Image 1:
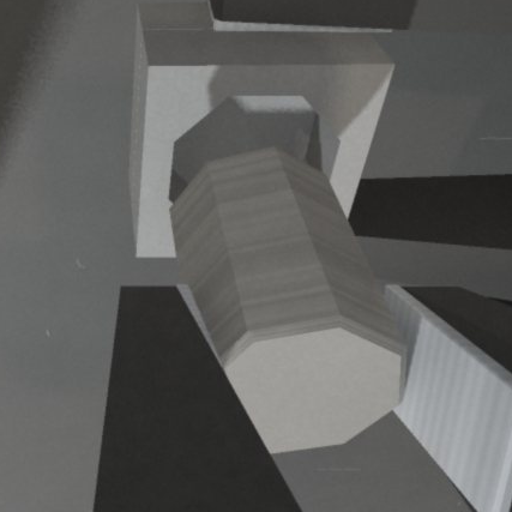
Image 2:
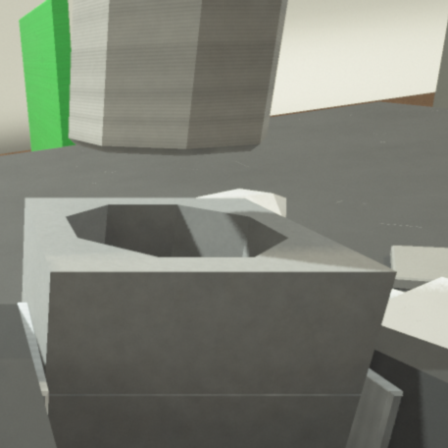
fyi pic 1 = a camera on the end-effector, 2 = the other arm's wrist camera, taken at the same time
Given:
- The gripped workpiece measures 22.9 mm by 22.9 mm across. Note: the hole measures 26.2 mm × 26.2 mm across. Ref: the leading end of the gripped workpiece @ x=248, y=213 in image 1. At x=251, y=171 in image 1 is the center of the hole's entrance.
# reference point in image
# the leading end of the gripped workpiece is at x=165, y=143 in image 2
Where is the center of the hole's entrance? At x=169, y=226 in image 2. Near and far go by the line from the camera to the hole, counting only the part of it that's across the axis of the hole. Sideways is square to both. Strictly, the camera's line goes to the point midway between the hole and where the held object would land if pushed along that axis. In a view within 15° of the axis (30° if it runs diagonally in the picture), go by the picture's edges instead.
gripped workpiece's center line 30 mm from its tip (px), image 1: x=291, y=361
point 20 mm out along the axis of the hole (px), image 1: x=277, y=245
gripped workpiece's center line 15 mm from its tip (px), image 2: x=177, y=14
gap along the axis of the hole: 10.4 mm
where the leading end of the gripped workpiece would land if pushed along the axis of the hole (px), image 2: x=155, y=222
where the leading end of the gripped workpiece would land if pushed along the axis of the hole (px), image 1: x=236, y=177
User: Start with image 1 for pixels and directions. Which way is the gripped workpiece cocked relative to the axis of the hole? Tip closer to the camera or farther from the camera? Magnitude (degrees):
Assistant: closer, 1°
